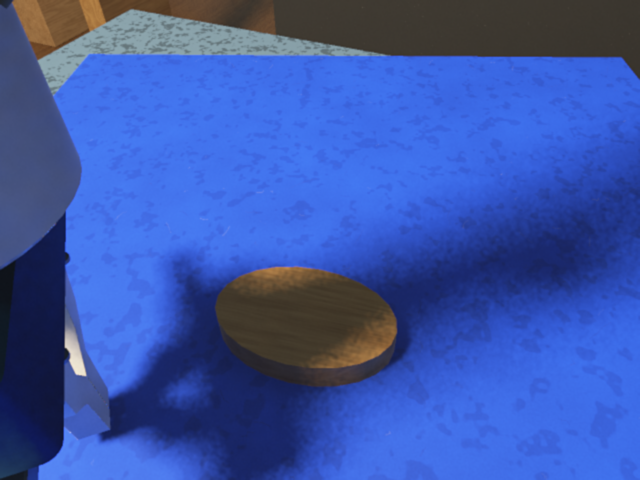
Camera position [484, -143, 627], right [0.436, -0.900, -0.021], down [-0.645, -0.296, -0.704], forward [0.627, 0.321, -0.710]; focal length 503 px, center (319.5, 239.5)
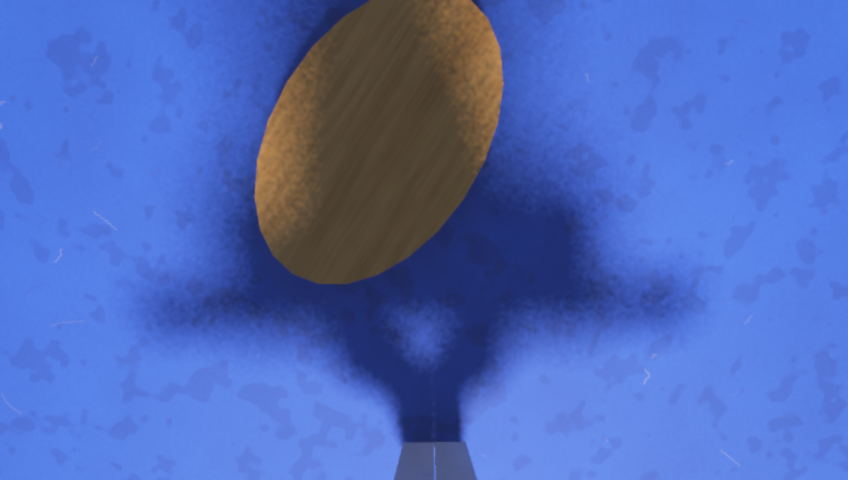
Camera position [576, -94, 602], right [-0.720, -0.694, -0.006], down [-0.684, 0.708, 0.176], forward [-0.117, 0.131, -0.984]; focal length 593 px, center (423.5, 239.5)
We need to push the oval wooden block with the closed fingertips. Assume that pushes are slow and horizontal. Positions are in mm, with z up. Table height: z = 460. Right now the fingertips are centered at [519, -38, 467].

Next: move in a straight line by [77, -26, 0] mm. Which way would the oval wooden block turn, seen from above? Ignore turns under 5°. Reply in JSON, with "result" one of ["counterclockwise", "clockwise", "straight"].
{"result": "clockwise"}
